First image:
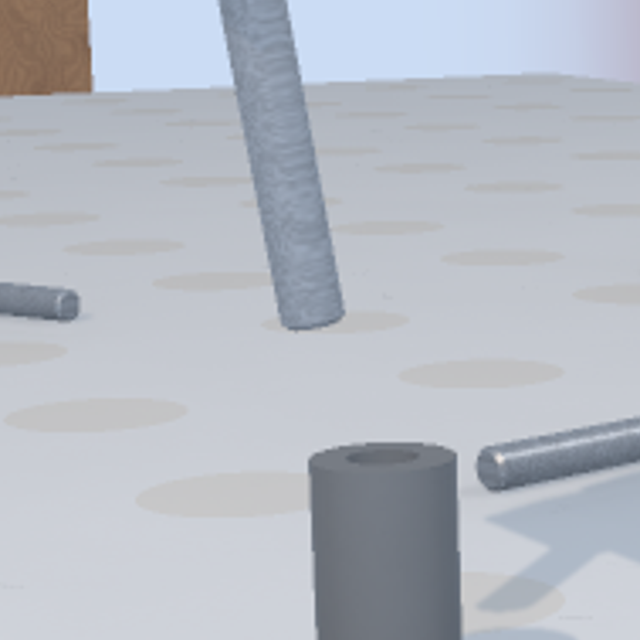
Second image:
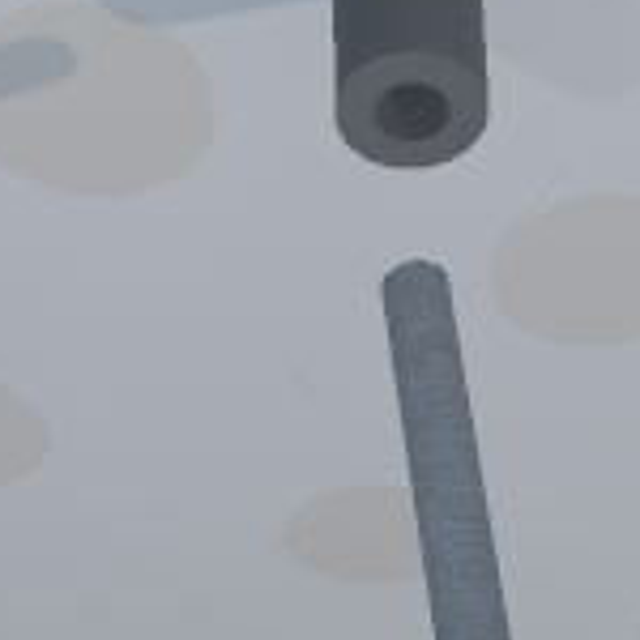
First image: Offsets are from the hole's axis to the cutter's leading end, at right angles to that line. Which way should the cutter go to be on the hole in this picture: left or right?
right
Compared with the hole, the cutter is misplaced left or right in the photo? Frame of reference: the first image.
Left
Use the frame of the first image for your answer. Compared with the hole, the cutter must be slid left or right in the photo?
Right
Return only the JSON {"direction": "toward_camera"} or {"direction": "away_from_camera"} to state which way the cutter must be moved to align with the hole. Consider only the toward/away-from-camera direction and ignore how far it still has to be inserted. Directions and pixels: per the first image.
{"direction": "toward_camera"}
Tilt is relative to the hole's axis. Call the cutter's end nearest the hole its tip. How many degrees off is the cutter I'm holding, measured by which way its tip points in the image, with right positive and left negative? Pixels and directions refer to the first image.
8°
